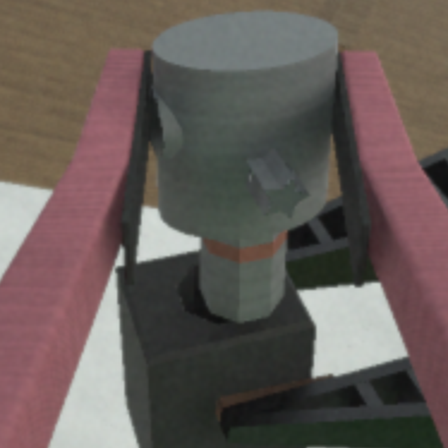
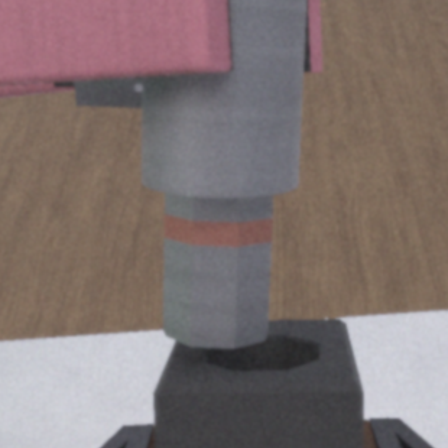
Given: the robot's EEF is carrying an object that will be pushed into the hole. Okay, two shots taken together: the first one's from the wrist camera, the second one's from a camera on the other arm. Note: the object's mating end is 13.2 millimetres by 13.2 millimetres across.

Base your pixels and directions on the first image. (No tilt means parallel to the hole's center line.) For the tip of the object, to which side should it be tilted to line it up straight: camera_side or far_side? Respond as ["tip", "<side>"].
["tip", "far_side"]
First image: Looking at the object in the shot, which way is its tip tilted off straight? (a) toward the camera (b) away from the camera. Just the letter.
a
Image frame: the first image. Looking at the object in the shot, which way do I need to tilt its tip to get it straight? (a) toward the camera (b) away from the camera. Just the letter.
b
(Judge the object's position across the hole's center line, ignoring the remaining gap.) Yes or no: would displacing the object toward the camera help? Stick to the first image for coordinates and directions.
No
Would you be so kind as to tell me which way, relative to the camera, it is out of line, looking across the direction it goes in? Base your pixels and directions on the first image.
Toward the camera
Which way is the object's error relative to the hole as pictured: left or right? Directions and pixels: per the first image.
Right
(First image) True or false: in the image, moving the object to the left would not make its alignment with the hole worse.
True
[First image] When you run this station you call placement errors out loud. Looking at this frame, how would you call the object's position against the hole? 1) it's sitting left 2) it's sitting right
2
